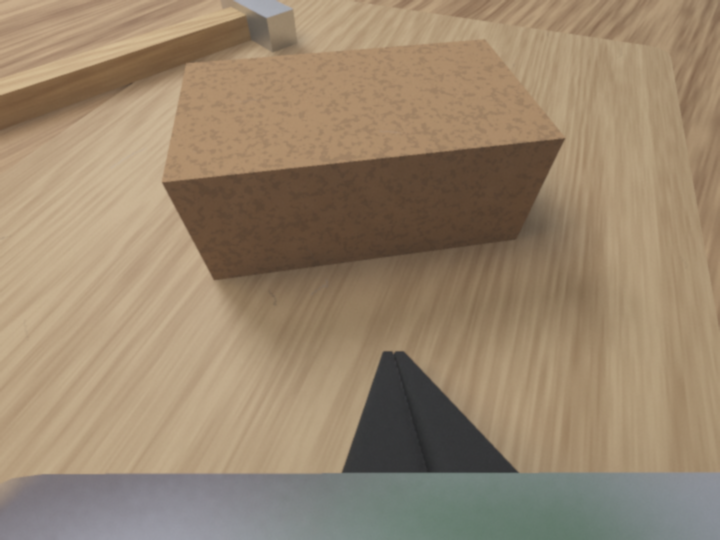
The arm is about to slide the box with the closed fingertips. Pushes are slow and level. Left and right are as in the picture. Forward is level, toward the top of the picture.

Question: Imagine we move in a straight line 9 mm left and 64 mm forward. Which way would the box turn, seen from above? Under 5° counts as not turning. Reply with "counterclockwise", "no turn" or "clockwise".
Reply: no turn

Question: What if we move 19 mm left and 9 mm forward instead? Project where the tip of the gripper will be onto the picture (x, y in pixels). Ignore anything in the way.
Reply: (332, 341)

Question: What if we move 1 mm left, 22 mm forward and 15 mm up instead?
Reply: (390, 281)
